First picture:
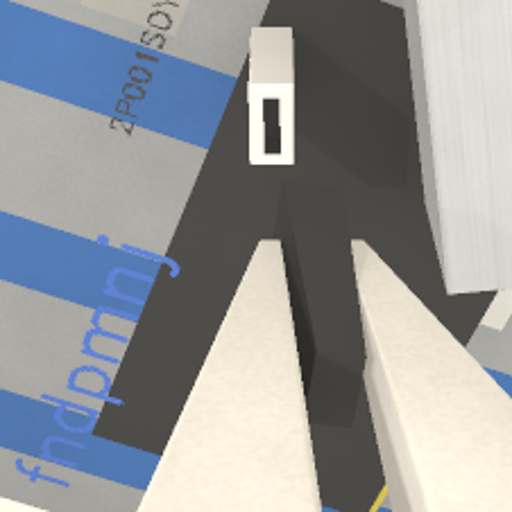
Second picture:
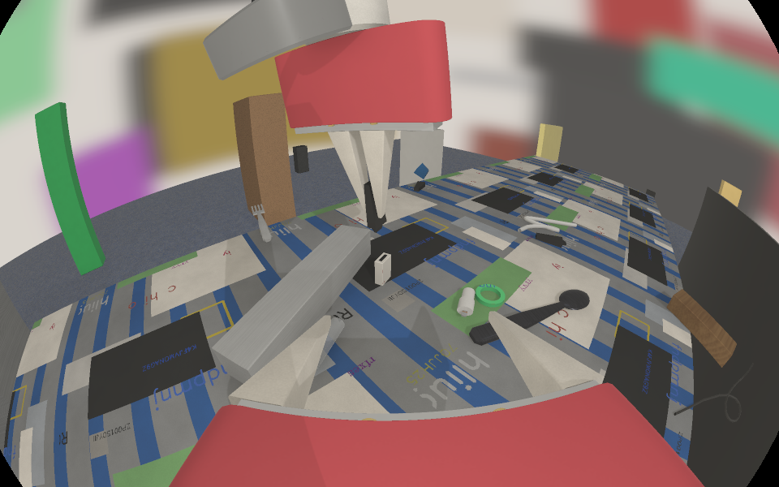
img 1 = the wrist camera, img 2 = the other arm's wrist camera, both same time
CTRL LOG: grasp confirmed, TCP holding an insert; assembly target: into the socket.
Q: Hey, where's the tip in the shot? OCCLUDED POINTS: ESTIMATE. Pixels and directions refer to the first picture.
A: [301, 212]
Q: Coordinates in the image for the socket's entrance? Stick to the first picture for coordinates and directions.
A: [271, 126]
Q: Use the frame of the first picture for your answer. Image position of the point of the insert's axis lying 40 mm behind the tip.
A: [330, 369]
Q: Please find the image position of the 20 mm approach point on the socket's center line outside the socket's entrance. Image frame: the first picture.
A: [271, 190]
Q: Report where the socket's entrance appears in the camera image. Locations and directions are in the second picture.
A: [383, 257]
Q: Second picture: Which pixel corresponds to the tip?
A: [378, 230]
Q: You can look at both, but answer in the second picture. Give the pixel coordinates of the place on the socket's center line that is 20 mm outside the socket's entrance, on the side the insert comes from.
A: [383, 237]
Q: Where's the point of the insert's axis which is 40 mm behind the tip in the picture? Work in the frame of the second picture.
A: [371, 187]
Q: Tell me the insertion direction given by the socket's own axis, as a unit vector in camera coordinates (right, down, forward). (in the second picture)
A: [-0.01, 0.87, 0.49]
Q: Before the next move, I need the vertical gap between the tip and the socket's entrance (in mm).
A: 25.8 mm
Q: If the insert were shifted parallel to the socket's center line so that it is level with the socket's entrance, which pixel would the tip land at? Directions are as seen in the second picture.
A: [378, 256]
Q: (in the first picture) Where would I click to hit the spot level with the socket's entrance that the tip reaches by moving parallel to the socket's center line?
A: [297, 125]
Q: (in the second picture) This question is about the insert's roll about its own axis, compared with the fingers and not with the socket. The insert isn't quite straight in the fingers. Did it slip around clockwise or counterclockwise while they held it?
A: It slipped around clockwise, 10 degrees.
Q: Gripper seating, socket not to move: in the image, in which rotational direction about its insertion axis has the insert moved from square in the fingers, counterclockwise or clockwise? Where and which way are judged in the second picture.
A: Clockwise
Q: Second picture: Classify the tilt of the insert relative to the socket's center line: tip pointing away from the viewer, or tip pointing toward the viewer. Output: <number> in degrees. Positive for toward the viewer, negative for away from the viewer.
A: -7
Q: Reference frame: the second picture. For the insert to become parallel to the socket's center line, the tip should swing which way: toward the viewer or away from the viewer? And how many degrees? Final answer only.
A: toward, 7°
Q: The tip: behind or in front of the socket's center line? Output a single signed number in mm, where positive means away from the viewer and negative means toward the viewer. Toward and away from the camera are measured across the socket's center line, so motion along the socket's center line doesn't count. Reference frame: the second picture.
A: 2.1
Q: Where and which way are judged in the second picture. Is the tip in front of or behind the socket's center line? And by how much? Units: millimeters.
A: behind, 2.1 mm
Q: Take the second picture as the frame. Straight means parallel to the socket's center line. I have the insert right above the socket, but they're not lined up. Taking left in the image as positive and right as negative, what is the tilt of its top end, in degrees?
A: 8°
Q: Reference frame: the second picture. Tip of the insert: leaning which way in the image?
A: Right
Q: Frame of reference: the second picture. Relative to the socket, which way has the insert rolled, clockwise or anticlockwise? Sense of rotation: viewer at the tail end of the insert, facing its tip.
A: clockwise
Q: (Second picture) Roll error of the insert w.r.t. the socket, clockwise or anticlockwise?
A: clockwise
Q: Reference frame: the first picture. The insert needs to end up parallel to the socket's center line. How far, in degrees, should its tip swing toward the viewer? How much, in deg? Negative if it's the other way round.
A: 10
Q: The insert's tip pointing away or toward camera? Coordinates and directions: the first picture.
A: away
